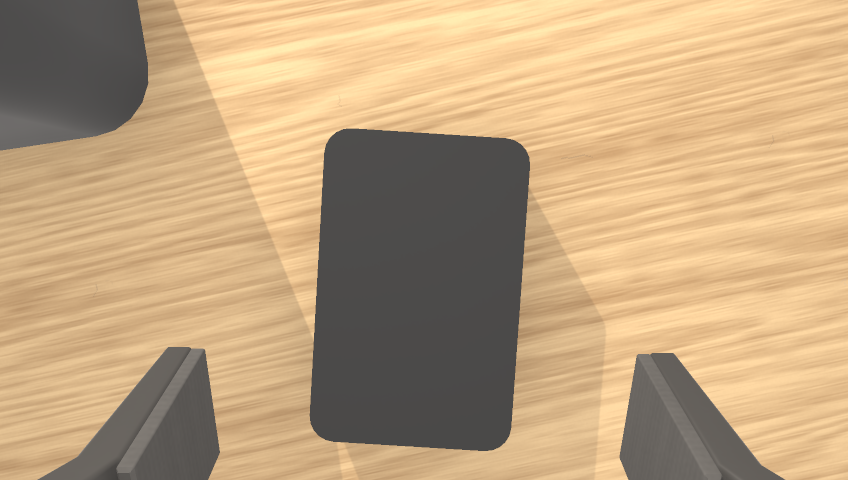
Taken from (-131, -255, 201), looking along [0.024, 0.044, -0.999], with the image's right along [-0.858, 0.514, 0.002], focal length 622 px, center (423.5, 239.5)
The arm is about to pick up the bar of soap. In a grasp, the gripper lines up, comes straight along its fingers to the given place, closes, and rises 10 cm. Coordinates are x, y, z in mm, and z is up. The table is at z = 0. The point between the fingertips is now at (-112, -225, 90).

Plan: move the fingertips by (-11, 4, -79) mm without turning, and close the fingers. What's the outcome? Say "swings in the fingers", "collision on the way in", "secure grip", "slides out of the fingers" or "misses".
collision on the way in
